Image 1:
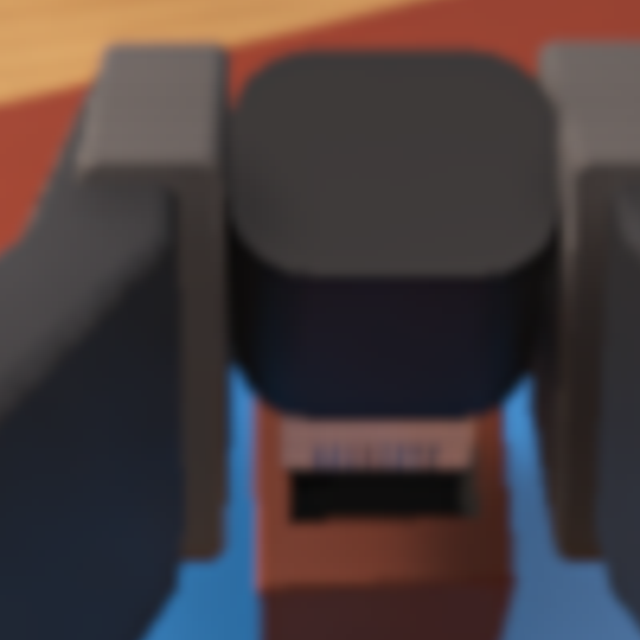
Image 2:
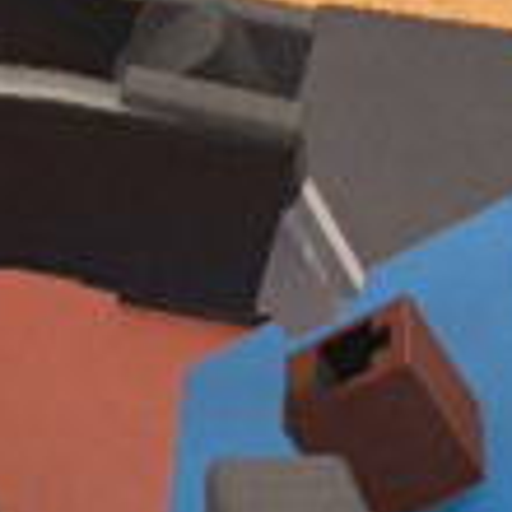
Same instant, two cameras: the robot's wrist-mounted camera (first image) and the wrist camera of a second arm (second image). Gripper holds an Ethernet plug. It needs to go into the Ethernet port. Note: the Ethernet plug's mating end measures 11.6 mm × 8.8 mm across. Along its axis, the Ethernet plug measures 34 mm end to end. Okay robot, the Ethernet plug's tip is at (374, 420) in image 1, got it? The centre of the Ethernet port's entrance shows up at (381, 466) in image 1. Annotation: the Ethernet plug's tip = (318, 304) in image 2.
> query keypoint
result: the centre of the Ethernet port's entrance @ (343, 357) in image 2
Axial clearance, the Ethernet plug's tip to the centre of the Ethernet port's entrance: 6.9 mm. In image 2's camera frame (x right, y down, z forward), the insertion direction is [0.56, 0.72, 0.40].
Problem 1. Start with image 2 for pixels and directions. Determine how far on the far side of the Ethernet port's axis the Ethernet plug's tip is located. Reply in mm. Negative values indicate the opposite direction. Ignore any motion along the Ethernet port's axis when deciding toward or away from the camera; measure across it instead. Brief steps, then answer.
Image 2: tip at (318, 304), Ethernet port at (343, 357)
Image 1: tip at (374, 420), Ethernet port at (381, 466)
Let g be the gap along the axis, d the offset away from image 2's camera, and s the offset to the right in image 2
s ≈ 0.9 mm
In image 2 it looks 6.4 mm out along the axis: 0.91 g + 0.41 d = 6.4
In image 1 it looks -0.7 mm across the axis (right is positive): -0.92 d - 0.38 s = -0.7
Solving: g = 6.9 mm, d = 0.4 mm
Answer: 0.4
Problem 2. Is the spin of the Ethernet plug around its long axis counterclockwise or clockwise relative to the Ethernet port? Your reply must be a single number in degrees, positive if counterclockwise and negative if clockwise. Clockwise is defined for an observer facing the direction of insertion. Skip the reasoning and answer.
-2
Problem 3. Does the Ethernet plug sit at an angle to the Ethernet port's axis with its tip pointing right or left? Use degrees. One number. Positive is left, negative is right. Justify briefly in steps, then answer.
Tip at (318, 304)
30 mm back along its center line: (188, 82)
If it were straight, that would be at (174, 88)
The difference has a component of 14.6 px right
At about 9.55 px/mm, that's 14.6 / 9.55 = 1.5 mm
Its rear end leans asin(1.5 / 30) = 3° that way, so its tip points left
Answer: 3
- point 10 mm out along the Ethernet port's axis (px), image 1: (385, 414)
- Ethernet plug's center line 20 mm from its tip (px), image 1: (384, 280)
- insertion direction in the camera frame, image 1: [0.00, 0.42, 0.91]
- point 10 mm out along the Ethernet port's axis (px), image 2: (297, 288)
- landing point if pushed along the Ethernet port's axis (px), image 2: (349, 351)
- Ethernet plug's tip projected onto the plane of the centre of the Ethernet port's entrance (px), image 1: (371, 456)
